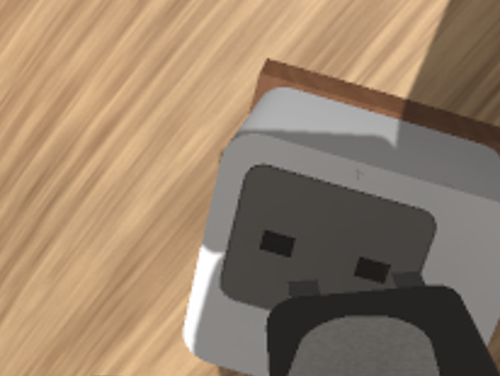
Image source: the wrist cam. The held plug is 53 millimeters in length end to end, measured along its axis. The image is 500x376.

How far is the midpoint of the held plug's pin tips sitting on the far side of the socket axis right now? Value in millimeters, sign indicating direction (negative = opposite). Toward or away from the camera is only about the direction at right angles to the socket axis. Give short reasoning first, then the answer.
Tip at (354, 283), socket at (324, 257)
Gap along the axis ≈ 8.2 mm
Pushed straight in, it lands at (355, 266)
Its miss has a component of 4.9 px farther from the camera
Scale that way ≈ 3.99 px/mm
Offset = 4.9 / 3.99 = 1.2 mm
Answer: 1.2

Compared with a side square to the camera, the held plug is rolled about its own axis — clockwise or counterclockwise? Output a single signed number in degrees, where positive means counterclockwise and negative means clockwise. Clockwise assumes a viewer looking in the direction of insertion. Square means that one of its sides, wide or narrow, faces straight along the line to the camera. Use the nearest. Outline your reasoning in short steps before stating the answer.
Across its tip, its midline runs from (288, 288) to (419, 277)
Square to the camera, that would run from (290, 300) to (418, 266)
So it's rolled about 12° clockwise
Answer: -12

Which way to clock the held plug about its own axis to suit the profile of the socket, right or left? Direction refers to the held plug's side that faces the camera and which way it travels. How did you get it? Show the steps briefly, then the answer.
Across its tip, its midline runs from (288, 288) to (419, 277)
Matched to the socket, that would run from (290, 271) to (415, 294)
So it's rolled about 17° left
Answer: right

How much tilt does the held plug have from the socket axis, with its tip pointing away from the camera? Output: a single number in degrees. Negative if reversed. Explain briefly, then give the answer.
Tip at (354, 283)
10 mm back along its center line: (361, 308)
If it were straight, that would be at (352, 306)
The difference has a component of 0.8 px farther from the camera
At about 4.27 px/mm, that's 0.8 / 4.27 = 0.2 mm
Its back end leans asin(0.2 / 10) = 1° that way, so its tip points closer to the camera
Answer: -1

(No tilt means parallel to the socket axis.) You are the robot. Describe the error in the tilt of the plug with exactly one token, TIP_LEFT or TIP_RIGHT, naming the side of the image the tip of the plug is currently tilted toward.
TIP_LEFT

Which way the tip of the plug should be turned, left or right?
It should be turned to the right.
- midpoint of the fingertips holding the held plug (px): (368, 370)
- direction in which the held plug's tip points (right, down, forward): [-0.16, -0.33, 0.93]
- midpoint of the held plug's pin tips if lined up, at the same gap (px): (321, 273)
